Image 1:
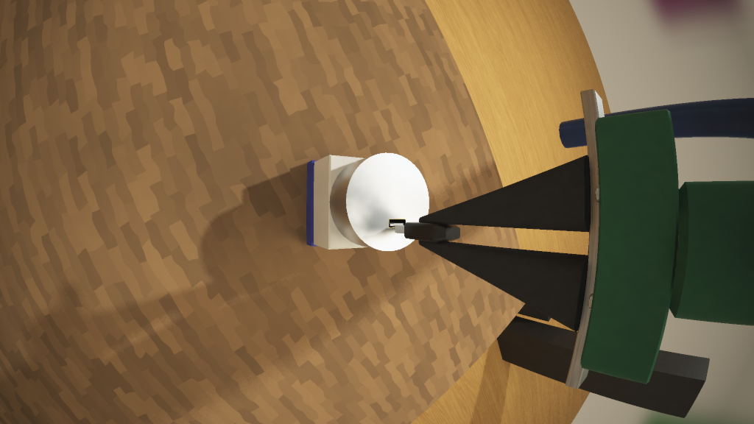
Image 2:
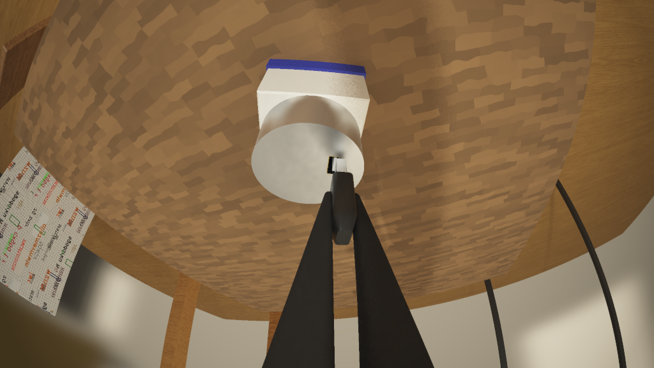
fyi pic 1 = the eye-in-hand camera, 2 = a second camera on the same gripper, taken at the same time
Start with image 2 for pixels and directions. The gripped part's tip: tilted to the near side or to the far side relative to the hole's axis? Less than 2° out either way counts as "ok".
Far side

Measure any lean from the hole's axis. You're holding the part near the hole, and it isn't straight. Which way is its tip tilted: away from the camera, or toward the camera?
away

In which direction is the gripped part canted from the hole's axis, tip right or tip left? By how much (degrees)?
Left, 1°

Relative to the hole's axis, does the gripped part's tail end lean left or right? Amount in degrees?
Right, 1°

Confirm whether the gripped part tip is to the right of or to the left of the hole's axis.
Right

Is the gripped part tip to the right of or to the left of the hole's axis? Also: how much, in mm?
Right, 3.6 mm

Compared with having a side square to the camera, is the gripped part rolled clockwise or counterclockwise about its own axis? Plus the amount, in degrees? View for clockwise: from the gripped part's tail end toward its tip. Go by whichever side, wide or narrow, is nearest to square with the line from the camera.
Clockwise, 10°
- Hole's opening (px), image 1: (397, 223)
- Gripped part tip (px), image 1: (402, 228)
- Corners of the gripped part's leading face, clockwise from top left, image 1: (394, 225), (410, 224), (410, 232), (394, 232)
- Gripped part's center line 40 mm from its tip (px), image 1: (451, 233)
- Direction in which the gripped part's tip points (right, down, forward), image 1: [-0.55, -0.01, 0.84]
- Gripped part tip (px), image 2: (339, 167)
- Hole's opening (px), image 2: (332, 165)
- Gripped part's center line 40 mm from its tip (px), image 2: (343, 235)
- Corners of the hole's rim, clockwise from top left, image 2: (329, 156), (339, 157), (335, 174), (327, 173)
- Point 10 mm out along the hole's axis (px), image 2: (332, 179)
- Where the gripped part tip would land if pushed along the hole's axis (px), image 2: (339, 163)
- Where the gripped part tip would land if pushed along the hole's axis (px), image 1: (399, 228)
